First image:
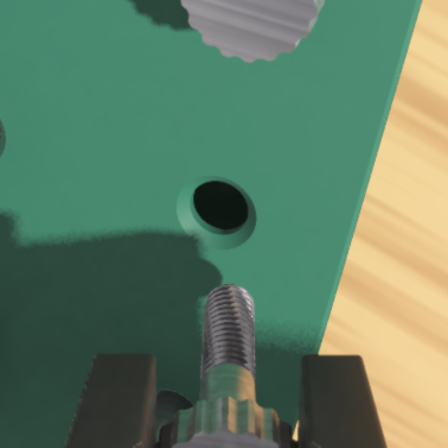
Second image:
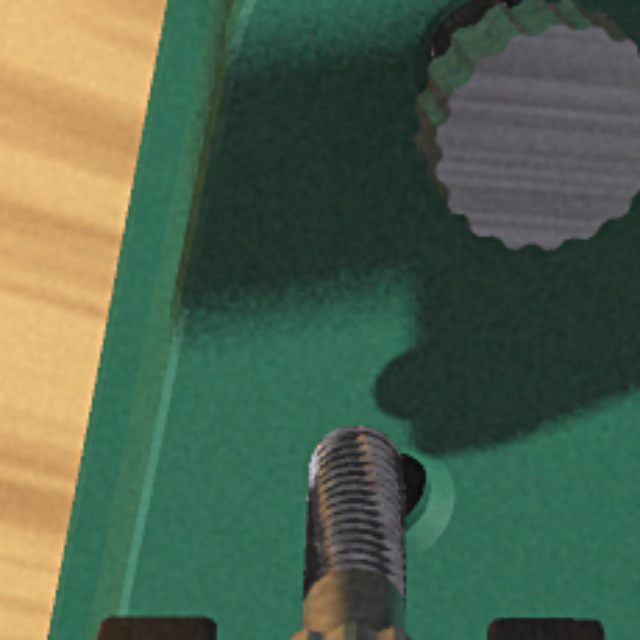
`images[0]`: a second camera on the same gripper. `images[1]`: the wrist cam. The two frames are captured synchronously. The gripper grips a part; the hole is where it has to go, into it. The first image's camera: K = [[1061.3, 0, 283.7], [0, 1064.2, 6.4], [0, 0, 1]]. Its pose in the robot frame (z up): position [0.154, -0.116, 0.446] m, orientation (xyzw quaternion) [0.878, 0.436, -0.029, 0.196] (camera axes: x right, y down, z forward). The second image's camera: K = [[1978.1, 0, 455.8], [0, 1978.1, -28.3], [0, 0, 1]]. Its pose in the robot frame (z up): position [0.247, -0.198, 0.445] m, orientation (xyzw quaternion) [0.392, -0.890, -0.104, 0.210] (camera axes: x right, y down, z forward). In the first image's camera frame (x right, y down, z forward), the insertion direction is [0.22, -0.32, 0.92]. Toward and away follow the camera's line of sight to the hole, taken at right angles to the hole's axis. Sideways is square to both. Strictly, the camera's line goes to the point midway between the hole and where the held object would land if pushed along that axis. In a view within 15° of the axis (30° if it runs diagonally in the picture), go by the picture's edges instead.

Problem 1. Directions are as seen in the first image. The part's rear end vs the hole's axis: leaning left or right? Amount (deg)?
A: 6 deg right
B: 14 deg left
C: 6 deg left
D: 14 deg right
D

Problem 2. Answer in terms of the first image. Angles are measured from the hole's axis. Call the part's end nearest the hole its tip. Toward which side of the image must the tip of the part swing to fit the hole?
Right

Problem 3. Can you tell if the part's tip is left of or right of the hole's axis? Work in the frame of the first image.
Right

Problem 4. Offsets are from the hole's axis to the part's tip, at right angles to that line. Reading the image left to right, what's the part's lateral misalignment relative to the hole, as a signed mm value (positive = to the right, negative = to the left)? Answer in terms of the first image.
+5 mm

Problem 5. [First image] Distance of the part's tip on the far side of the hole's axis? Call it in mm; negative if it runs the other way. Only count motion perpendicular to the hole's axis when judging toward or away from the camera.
5

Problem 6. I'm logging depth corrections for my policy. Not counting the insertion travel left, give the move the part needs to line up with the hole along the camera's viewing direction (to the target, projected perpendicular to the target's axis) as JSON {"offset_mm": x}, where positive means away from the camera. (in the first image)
{"offset_mm": -5}
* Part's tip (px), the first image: (229, 303)
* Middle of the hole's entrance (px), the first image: (216, 213)
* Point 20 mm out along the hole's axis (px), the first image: (150, 331)
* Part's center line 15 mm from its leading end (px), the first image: (227, 409)
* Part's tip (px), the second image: (356, 463)
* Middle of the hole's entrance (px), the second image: (382, 509)
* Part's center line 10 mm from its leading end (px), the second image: (354, 584)
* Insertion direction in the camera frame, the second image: [-0.29, -0.35, 0.89]
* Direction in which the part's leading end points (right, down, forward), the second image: [-0.04, -0.35, 0.94]
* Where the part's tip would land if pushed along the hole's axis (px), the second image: (334, 411)
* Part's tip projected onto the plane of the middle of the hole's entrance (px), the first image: (242, 275)

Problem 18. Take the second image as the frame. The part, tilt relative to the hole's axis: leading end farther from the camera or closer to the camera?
Farther

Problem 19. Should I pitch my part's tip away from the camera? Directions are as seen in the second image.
No.

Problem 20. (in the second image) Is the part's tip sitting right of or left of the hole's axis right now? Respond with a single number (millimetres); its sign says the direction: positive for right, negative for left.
0
